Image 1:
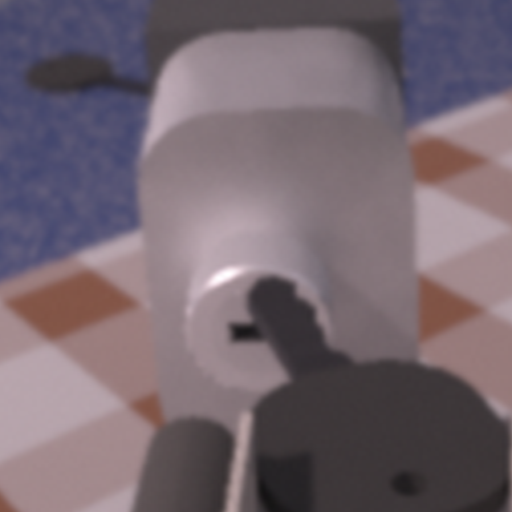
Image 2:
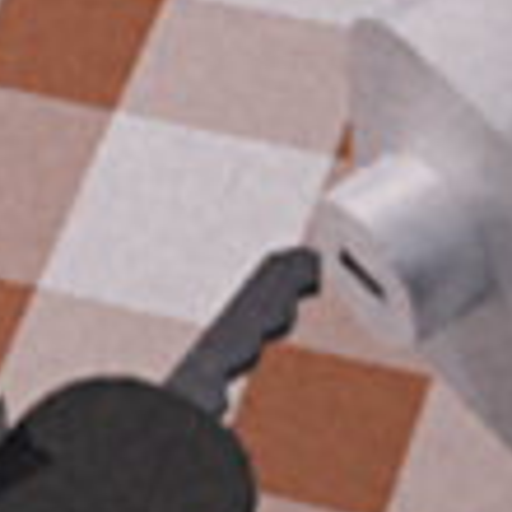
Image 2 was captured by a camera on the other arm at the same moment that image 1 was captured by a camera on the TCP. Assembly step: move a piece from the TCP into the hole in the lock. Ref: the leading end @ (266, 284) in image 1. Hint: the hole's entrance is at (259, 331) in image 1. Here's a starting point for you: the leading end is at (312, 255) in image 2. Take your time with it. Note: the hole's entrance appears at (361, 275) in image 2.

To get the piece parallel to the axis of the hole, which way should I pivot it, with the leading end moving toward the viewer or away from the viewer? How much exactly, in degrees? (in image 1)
away, 0.9 degrees

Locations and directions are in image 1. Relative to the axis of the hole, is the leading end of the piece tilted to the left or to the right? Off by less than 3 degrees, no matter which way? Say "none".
left

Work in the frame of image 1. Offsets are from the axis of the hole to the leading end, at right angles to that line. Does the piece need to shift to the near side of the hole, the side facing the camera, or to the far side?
far

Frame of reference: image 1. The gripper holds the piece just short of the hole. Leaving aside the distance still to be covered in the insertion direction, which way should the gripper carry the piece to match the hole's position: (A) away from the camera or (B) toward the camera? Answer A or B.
A

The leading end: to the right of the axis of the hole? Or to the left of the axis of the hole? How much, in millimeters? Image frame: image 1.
right, 0.8 mm
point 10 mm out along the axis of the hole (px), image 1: (258, 372)
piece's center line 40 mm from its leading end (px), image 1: (391, 470)
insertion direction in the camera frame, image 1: [-0.06, -0.36, 0.93]
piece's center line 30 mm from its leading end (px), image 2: (150, 457)
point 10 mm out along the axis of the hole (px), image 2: (289, 319)
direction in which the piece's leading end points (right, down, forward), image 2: [0.58, -0.70, 0.42]
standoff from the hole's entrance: 7.5 mm
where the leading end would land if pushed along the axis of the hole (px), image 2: (368, 221)
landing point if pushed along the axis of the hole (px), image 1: (267, 256)
